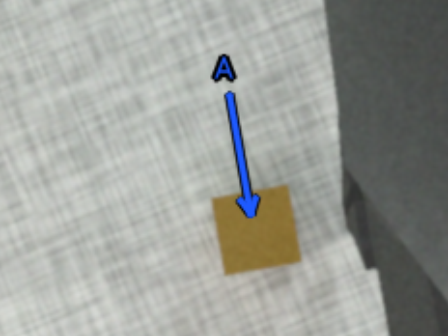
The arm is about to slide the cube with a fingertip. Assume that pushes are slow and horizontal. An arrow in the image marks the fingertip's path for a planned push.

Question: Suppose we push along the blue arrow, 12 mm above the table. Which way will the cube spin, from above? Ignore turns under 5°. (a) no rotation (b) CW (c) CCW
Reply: a
